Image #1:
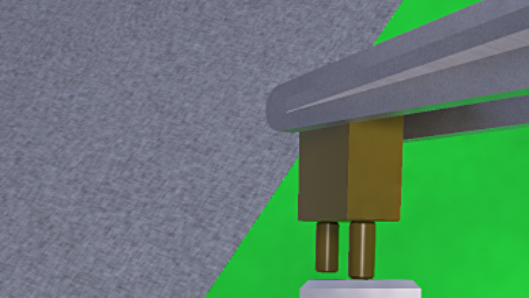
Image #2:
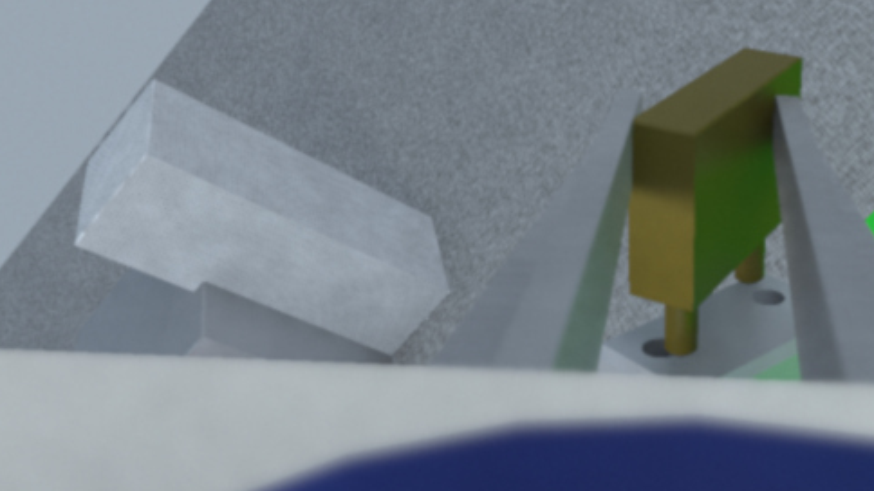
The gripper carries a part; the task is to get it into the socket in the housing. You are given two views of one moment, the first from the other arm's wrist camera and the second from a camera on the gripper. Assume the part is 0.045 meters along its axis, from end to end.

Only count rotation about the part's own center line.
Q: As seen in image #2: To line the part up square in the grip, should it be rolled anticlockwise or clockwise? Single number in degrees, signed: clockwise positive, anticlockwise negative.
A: -25.9
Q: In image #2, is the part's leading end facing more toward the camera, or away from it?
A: Away
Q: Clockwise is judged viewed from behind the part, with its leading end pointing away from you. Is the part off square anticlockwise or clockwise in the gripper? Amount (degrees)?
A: Clockwise, 25.9 degrees
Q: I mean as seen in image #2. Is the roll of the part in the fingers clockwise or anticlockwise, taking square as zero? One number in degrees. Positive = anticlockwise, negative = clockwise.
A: -25.9
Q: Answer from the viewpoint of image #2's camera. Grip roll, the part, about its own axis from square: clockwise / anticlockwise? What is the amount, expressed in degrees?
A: Clockwise, 25.9 degrees
